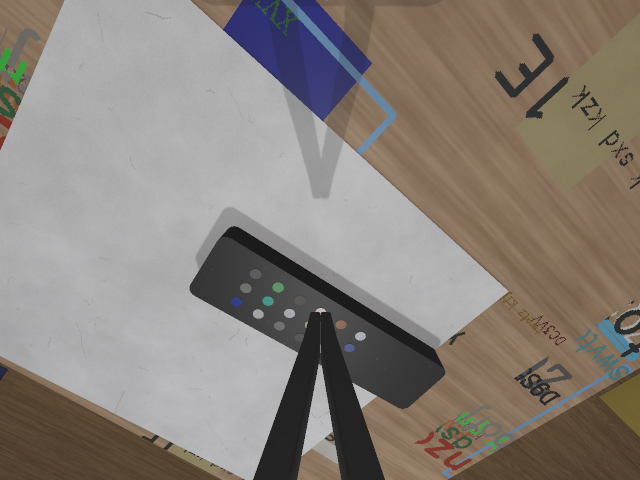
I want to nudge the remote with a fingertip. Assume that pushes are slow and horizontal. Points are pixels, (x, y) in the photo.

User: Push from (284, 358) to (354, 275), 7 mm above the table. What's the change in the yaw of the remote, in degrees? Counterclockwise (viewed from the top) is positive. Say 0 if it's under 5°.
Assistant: -36
